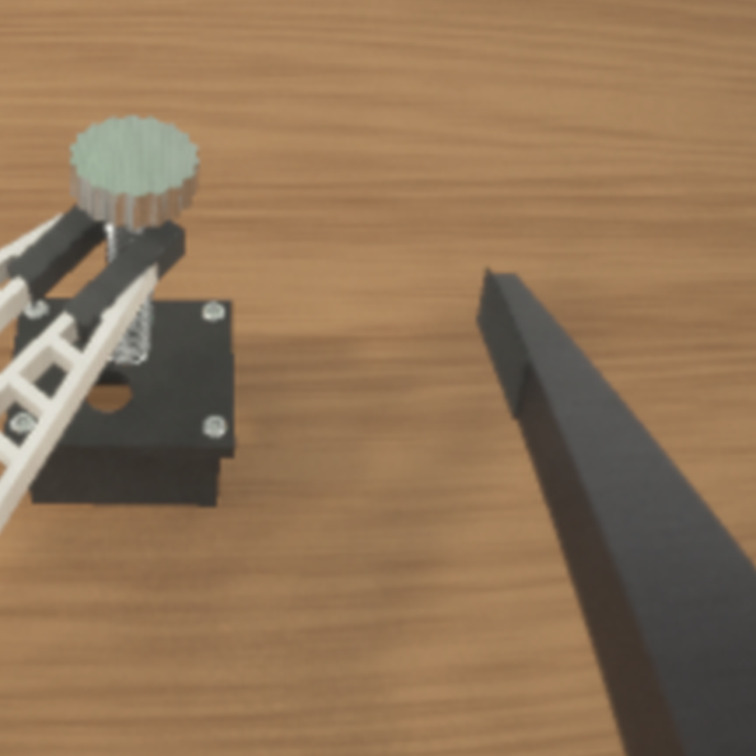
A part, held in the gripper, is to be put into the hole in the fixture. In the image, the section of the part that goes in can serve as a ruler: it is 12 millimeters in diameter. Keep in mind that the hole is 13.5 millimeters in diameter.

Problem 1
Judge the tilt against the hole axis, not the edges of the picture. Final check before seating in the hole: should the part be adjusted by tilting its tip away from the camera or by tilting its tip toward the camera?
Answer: It should be adjusted by tilting its tip 6.0° away from the camera.
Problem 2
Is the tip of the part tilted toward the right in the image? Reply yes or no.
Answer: no
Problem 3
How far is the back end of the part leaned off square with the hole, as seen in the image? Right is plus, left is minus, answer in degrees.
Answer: 3.6°
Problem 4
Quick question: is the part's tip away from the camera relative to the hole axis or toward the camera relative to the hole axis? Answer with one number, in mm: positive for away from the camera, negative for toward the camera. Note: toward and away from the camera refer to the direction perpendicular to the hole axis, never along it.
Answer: 2.1
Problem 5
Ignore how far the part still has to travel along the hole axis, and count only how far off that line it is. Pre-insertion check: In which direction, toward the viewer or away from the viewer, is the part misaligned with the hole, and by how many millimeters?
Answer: Away from the viewer, 2.1 mm
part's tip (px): x=127, y=349
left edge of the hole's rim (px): x=83, y=388
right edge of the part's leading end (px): x=149, y=348
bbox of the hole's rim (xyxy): [83, 366, 132, 407]
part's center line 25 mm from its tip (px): x=129, y=281
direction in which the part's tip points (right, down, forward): [-0.06, 0.70, 0.71]
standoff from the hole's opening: 14.1 mm
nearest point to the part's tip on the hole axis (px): x=105, y=357
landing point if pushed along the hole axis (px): x=128, y=379
